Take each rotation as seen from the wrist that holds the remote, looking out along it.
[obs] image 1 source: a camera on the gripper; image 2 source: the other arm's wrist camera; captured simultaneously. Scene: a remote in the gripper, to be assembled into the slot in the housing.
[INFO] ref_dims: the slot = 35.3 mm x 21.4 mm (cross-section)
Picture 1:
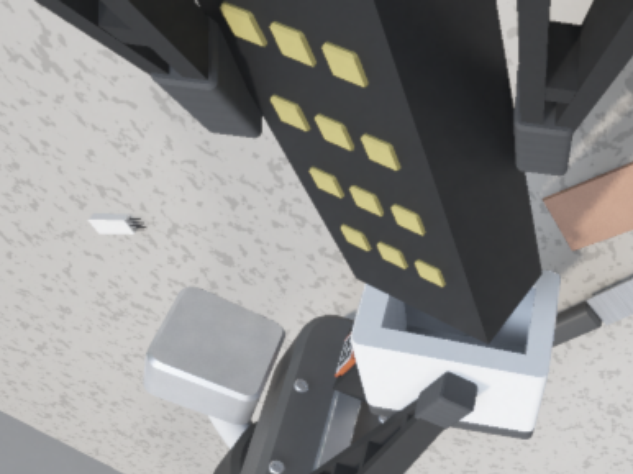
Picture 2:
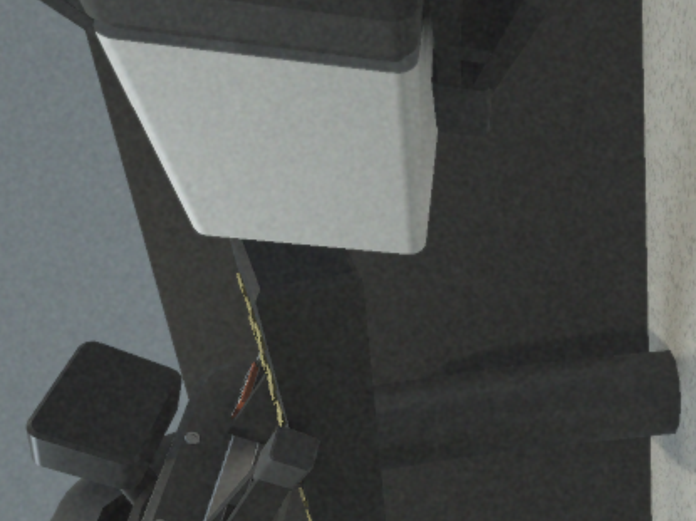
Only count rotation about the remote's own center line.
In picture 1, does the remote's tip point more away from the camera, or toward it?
Away

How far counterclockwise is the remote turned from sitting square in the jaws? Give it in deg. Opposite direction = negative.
-29
